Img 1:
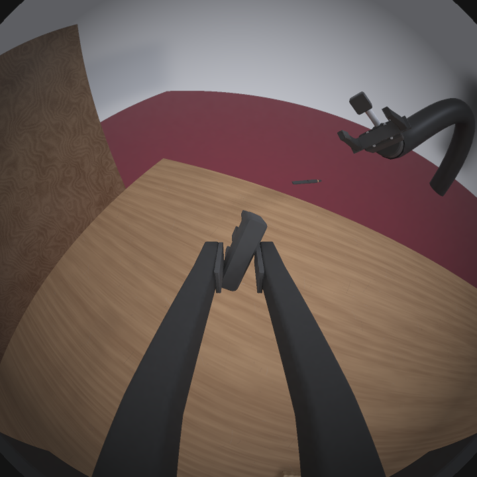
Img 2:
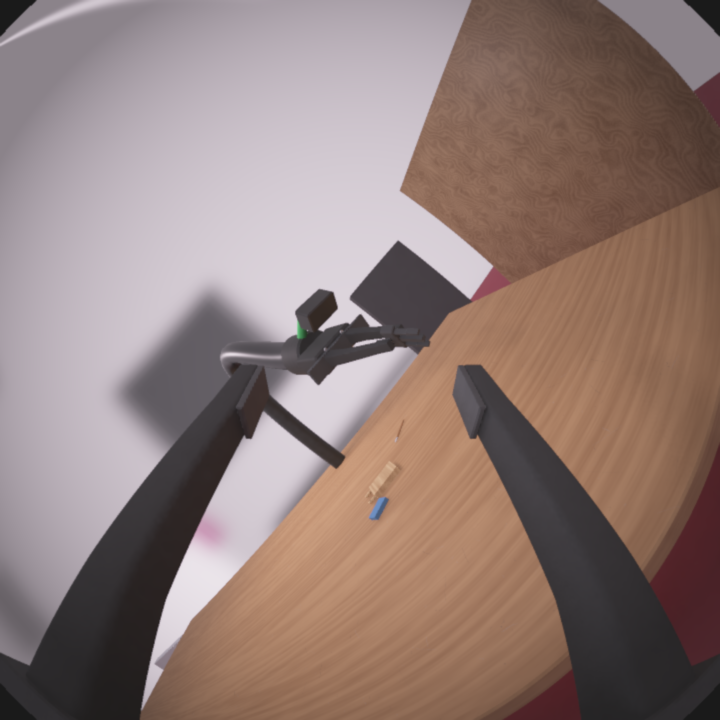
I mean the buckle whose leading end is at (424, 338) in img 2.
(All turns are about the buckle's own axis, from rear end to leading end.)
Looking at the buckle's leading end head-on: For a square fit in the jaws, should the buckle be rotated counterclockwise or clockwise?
clockwise

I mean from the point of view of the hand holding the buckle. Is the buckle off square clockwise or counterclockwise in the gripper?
clockwise

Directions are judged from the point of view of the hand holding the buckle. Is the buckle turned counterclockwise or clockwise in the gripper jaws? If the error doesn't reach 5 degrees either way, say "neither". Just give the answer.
clockwise

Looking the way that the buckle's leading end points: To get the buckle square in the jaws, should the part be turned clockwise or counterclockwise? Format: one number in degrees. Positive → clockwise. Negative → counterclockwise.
-23.3
